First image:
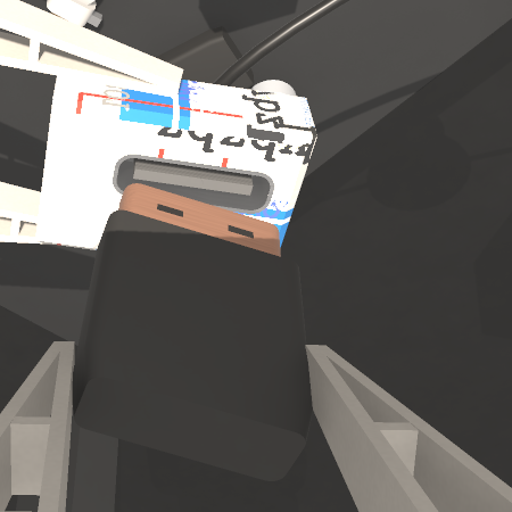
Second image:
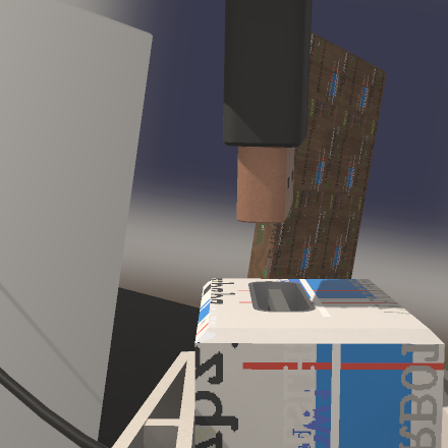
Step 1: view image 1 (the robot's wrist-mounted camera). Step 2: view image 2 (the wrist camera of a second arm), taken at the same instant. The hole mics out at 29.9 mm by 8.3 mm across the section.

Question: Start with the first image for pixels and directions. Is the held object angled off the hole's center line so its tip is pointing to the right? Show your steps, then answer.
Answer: Tip at [198, 219]
30 mm back along its center line: [193, 332]
If it were straight, that would be at [207, 332]
The difference has a component of 14.1 px to the left
At about 6.53 px/mm, that's 14.1 / 6.53 = 2.2 mm
Its back end leans asin(2.2 / 30) = 4° that way, so its tip points to the right
So: Yes
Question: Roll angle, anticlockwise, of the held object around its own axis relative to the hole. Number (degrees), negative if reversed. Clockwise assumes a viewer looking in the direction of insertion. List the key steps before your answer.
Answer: Across its tip, its midline runs from [121, 195] to [275, 242]
Matched to the hole, that would run from [119, 204] to [278, 233]
So it's rolled about 8° clockwise
So: -8
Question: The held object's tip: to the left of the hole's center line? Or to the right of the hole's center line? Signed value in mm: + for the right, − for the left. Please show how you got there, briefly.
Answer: Tip at [198, 219], hole at [193, 184]
Gap along the axis ≈ 14.7 mm
Pushed straight in, it lands at [195, 175]
Its miss has a component of 3.2 px to the right
Scale that way ≈ 5.17 px/mm
Offset = 3.2 / 5.17 = 0.6 mm
So: 0.6
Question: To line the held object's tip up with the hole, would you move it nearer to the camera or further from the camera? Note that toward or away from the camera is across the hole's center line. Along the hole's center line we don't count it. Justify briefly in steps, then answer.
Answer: The first image: tip at [198, 219], hole at [193, 184]
The second image: tip at [267, 211], hole at [278, 295]
Let g be the gap along the axis, d the offset away from the first image's camera, and s the offset to the right in the first image
s ≈ 0.6 mm
In the first image it looks 6.3 mm out along the axis: 0.55 g + 0.83 d = 6.3
In the second image it looks 14.4 mm out along the axis: 0.99 g + 0.05 d + 0.16 s = 14.4
Solving: g = 14.6 mm, d = -2.1 mm
So: Further
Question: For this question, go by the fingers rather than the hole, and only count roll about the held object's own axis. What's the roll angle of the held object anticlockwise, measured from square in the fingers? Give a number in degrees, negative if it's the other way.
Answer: -15
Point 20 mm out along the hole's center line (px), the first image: [197, 246]
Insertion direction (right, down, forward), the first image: [0.06, -0.59, 0.81]
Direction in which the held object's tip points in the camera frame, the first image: [0.13, -0.59, 0.80]
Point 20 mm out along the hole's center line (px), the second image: [280, 179]
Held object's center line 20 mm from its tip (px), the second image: [270, 92]
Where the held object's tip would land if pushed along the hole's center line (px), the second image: [266, 295]
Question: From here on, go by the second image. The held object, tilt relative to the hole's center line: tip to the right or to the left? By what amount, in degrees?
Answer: Left, 1 deg
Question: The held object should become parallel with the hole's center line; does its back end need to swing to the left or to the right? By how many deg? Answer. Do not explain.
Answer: Left, 1 deg
